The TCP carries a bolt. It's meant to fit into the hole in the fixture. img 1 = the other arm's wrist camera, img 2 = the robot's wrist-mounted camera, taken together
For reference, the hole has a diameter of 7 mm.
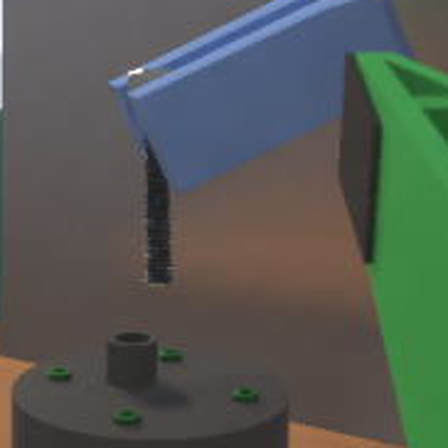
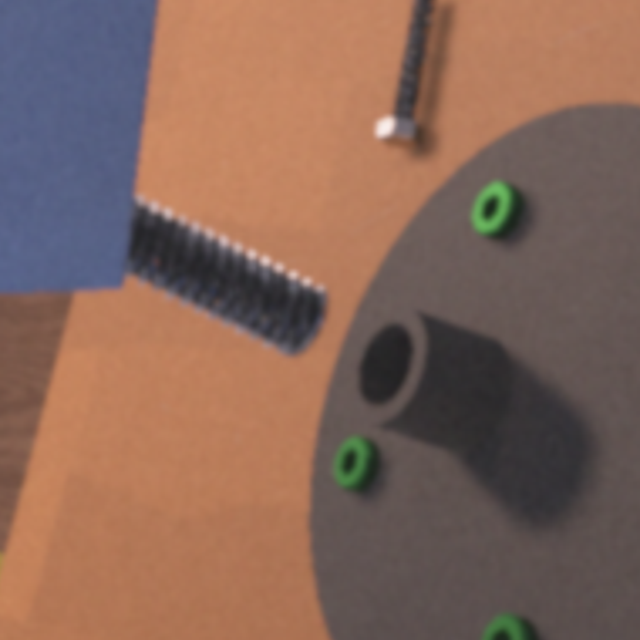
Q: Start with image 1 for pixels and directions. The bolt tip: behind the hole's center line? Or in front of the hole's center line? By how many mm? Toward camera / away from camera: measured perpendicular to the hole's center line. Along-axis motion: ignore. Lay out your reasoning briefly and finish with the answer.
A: Image 1: tip at (159, 284), hole at (131, 337)
Image 2: tip at (308, 324), hole at (385, 364)
Let g be the gap along the axis, d the offset away from image 1's camera, and s the offset to the right in image 1
s ≈ 5.1 mm
In image 1 it looks 9.9 mm out along the axis: 0.96 g + 0.29 d = 9.9
In image 2 it looks -0.9 mm across the axis (down is positive): -0.72 d - 0.69 s = -0.9
Solving: g = 11.4 mm, d = -3.6 mm
Answer: In front, 3.6 mm

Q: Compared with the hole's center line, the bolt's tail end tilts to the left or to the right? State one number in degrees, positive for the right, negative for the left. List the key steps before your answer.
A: Tip at (159, 284)
30 mm back along its center line: (156, 126)
If it were straight, that would be at (161, 127)
The difference has a component of 4.7 px to the left
At about 5.29 px/mm, that's 4.7 / 5.29 = 0.9 mm
Its tail end leans asin(0.9 / 30) = 2° that way, so its tip points to the right
Answer: -2

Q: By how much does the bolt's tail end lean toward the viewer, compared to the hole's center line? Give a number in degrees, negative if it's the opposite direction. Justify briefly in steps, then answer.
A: If it were straight, the bolt would be seen about 75° from end-on
It's seen about 86° from end-on
Its tail end leans 86 - 75 = 11° away from the viewer, so its tip points toward the viewer
Answer: -11

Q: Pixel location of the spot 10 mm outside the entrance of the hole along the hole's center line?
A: (132, 286)

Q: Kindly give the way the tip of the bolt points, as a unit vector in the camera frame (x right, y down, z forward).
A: [0.02, 0.99, -0.12]

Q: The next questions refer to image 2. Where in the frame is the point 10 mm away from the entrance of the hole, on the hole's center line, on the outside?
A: (280, 327)

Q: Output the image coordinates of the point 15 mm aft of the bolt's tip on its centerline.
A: (134, 237)

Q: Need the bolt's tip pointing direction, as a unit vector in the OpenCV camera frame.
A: [0.89, 0.44, 0.13]

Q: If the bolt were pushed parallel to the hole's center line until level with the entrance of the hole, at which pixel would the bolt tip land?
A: (433, 368)

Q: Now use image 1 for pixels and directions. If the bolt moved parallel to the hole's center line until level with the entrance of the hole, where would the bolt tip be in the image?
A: (158, 343)

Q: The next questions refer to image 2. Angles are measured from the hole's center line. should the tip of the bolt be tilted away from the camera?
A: yes

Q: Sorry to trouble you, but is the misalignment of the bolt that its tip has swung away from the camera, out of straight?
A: No

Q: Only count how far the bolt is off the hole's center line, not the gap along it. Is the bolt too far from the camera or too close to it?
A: Too close to the camera, by 6.2 mm.
